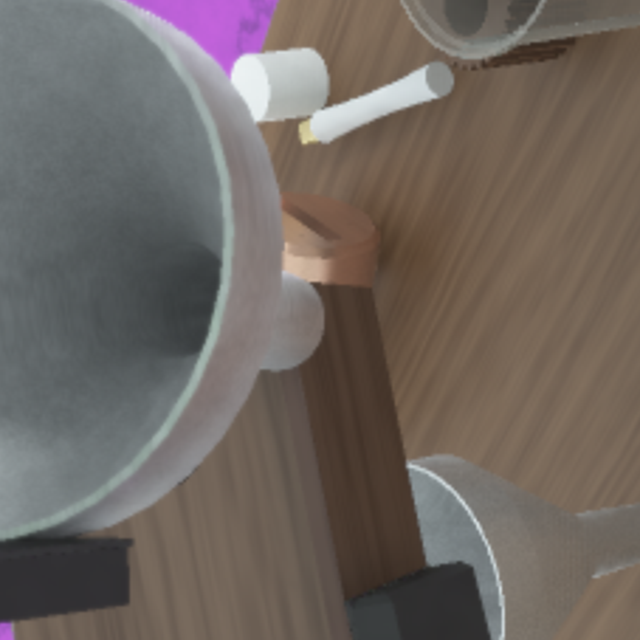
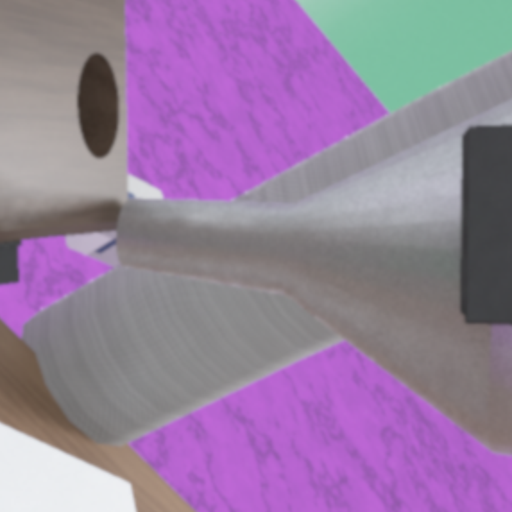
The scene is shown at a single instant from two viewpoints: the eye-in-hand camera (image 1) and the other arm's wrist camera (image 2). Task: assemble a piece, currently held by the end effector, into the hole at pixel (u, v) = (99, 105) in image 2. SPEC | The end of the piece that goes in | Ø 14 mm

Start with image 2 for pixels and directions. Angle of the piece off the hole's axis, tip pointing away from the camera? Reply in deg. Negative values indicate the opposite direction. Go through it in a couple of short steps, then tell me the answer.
If it were straight, the piece would be seen about 68° from end-on
It's seen about 71° from end-on
Its back end leans 71 - 68 = 3° away from the camera, so its tip points toward the camera
So: -3
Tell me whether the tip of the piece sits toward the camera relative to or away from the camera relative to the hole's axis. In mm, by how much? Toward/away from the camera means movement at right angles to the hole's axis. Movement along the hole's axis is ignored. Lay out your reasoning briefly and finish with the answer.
Image 2: tip at [128, 232], hole at [99, 105]
Image 1: tip at [278, 321], hole at [150, 424]
Let g be the gap along the axis, d the offset away from image 2's camera, and s the offset downward in image 2
s ≈ 20.2 mm
In image 2 it looks 3.9 mm out along the axis: 0.92 g + 0.39 d - 0.02 s = 3.9
In image 1 it looks -11.5 mm across the axis (down is positive): -0.98 d - 0.2 s = -11.5
Solving: g = 1.5 mm, d = 7.6 mm
So: 7.6 mm away
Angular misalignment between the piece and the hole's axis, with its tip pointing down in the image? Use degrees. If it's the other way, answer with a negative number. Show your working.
Tip at [128, 232]
30 mm back along its center line: [319, 252]
If it were straight, that would be at [317, 234]
The difference has a component of 18.3 px down in the image
At about 6.68 px/mm, that's 18.3 / 6.68 = 2.7 mm
Its back end leans asin(2.7 / 30) = 5° that way, so its tip points up in the image
So: -5
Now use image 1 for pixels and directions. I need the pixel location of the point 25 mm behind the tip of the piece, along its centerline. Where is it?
[180, 300]
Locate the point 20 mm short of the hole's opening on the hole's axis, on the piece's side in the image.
[56, 425]
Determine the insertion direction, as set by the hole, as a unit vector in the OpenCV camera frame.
[0.63, 0.00, 0.78]
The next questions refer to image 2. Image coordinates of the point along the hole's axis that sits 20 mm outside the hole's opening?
[224, 99]
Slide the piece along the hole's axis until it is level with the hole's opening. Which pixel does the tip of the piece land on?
[120, 232]
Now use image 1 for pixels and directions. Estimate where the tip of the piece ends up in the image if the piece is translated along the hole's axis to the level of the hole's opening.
[284, 321]
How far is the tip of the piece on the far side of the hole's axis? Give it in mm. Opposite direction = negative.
-17.8
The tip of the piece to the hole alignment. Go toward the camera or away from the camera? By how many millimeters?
17.8 mm away
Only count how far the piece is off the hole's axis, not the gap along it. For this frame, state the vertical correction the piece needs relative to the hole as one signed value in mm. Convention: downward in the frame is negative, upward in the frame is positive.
-12.4 mm
